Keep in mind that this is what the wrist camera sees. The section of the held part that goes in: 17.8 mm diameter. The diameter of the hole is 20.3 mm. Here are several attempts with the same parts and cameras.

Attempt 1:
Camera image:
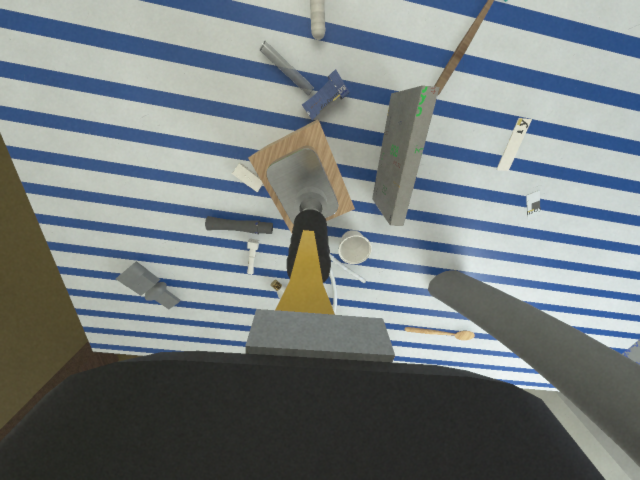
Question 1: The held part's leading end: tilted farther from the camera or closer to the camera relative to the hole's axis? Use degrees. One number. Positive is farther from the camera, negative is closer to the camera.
0
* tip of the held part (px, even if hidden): (310, 217)
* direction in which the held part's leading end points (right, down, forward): [-0.02, -0.47, 0.88]

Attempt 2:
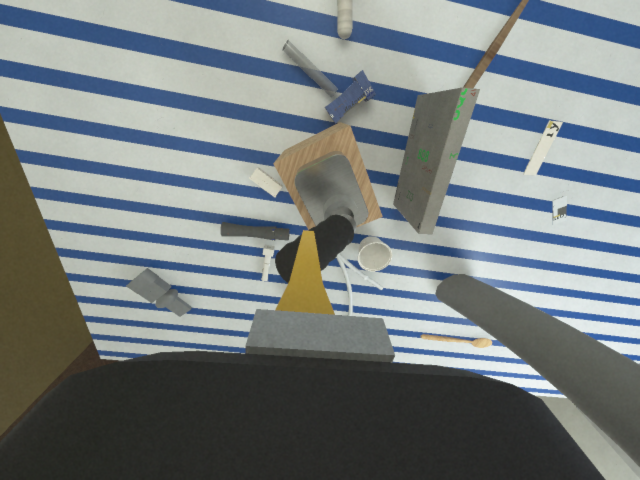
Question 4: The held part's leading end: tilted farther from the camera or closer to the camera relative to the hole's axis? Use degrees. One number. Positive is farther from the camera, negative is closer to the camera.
12
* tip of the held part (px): (346, 224)
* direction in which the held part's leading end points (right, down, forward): [0.48, -0.37, 0.80]
